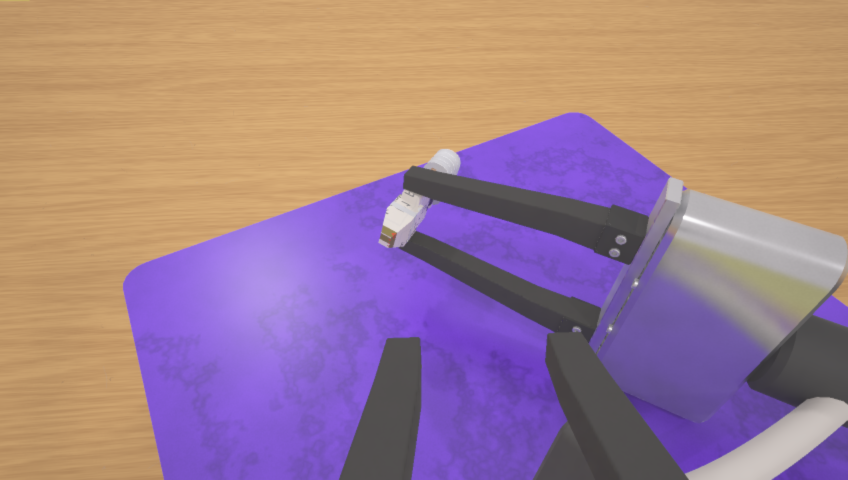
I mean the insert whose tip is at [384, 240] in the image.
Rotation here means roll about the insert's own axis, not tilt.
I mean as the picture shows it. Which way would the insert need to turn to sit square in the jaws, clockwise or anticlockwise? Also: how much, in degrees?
9° anticlockwise
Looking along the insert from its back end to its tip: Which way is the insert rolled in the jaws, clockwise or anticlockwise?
anticlockwise
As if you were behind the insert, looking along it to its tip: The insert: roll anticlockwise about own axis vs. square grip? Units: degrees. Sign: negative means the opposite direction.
9
